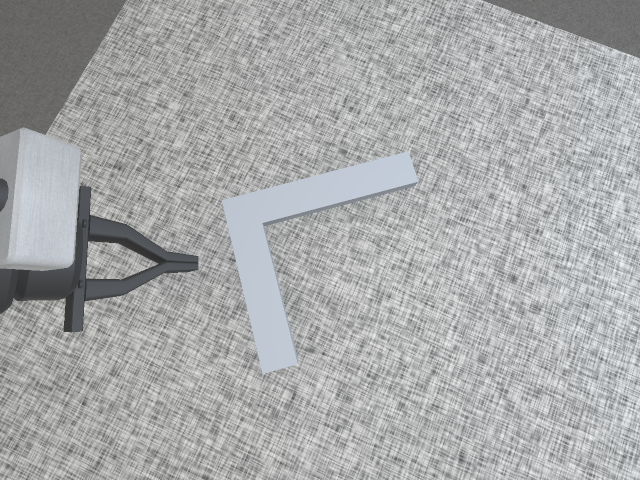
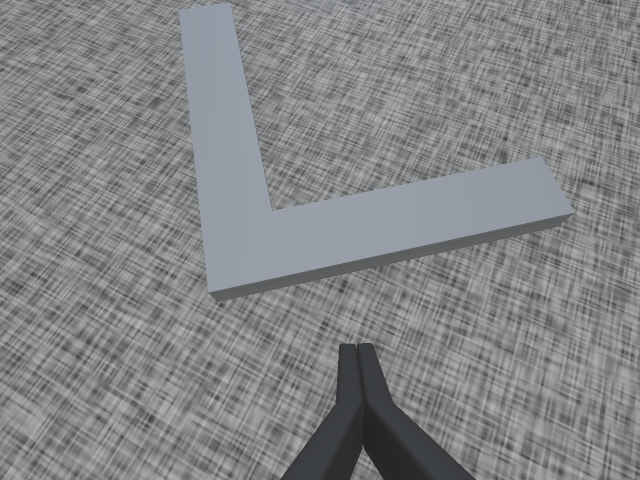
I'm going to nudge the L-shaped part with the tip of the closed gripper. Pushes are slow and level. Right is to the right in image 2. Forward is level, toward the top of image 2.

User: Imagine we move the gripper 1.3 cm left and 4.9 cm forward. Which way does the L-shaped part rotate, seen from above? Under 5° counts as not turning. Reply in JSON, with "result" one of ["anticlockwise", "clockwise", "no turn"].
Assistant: {"result": "no turn"}
